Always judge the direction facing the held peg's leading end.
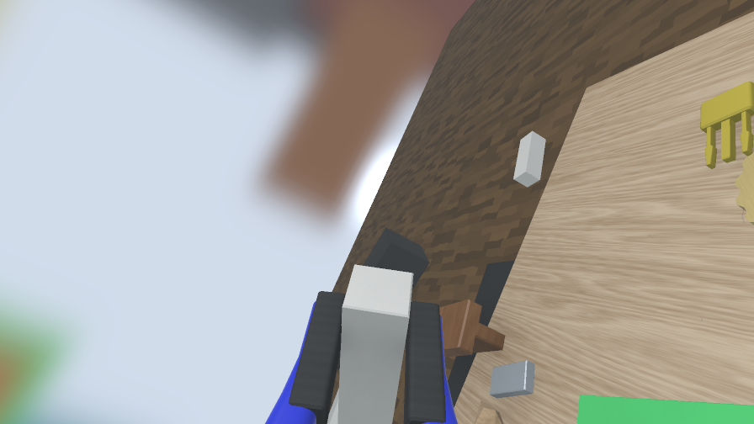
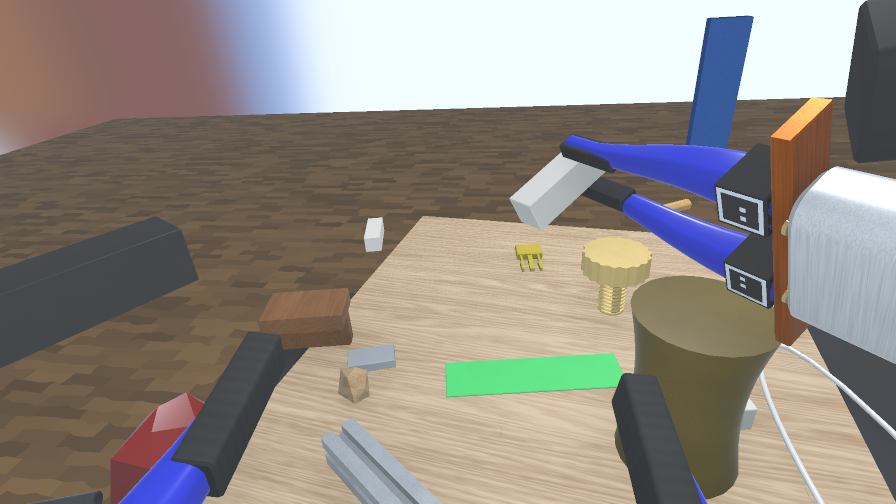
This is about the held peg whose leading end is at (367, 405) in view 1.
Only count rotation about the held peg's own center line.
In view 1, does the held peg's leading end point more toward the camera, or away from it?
away

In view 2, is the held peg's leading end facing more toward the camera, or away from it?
toward

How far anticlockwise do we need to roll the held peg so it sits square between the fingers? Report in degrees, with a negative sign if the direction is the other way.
-3.4
